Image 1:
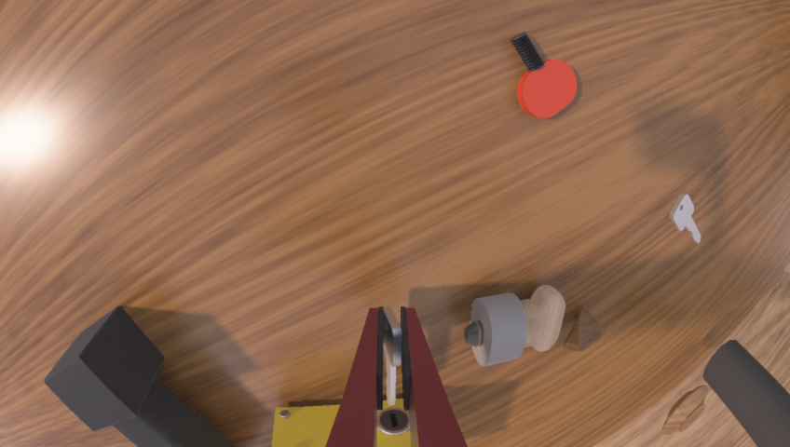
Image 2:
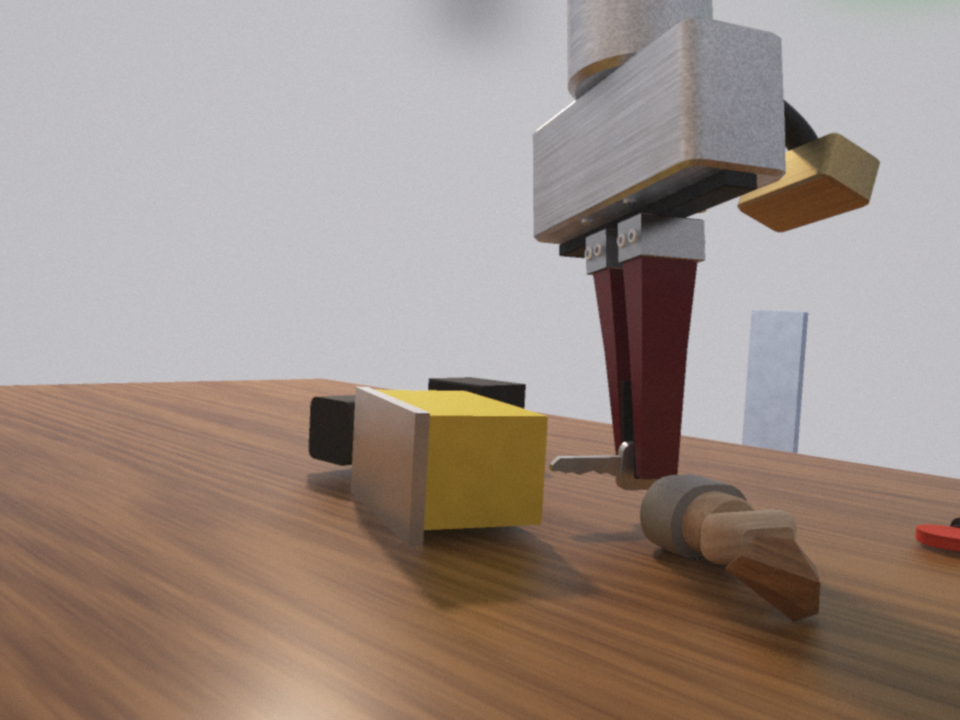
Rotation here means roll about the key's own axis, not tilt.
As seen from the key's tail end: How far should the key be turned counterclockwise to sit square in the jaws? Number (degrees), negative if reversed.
-14.5

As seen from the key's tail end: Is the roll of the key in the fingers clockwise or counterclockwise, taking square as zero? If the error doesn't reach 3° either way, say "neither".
counterclockwise
